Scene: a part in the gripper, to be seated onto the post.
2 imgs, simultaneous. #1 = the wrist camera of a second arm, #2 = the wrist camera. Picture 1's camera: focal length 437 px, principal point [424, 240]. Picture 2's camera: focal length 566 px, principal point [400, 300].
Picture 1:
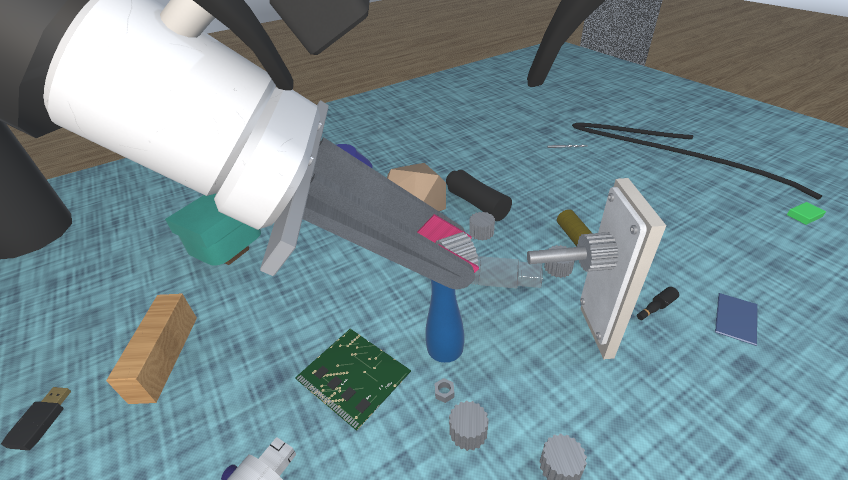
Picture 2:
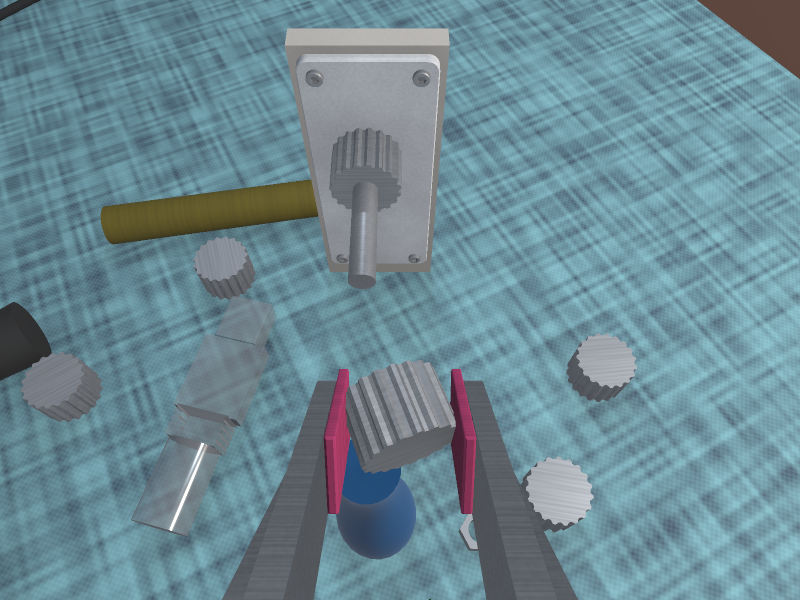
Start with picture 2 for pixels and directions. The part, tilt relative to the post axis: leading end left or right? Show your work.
Leading end at [387, 386]
10 mm back along its center line: [402, 424]
If it were straight, that would be at [386, 427]
The difference has a component of 15.5 px right
At about 4.34 px/mm, that's 15.5 / 4.34 = 3.6 mm
Its tail end leans asin(3.6 / 10) = 21° that way, so its leading end points left
=> Left
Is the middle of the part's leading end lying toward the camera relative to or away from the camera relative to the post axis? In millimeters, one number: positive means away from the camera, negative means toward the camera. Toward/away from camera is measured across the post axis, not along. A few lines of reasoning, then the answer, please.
Picture 2: leading end at [387, 386], post at [361, 281]
Picture 1: leading end at [468, 251], post at [528, 257]
Let g be the gap along the axis, d the offset away from picture 2's camera, and s the offset to the right in picture 2
s ≈ 7.4 mm
In picture 2 it looks 24.6 mm out along the axis: 0.85 g + 0.52 d - 0.01 s = 24.6
In picture 1 it looks -7.0 mm across the axis (down is positive): 0.68 d + 0.73 s = -7.0
Solving: g = 40.2 mm, d = -18.2 mm
=> -18.2
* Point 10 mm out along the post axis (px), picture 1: [513, 259]
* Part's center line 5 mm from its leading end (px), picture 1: [460, 253]
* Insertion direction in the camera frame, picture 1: [1.00, -0.08, 0.02]
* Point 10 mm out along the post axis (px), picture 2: [360, 311]
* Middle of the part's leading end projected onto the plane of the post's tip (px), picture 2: [388, 248]
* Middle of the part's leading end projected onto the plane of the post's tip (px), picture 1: [535, 245]
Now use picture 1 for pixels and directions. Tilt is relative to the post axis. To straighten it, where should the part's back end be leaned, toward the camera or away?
It should be leaned away from the camera.
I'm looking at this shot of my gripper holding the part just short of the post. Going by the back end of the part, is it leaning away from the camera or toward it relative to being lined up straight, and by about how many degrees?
Toward the camera, 16°
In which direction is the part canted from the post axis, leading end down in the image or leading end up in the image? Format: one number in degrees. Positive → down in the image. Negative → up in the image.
-14
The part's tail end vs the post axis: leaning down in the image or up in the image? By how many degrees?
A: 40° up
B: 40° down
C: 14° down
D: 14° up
C
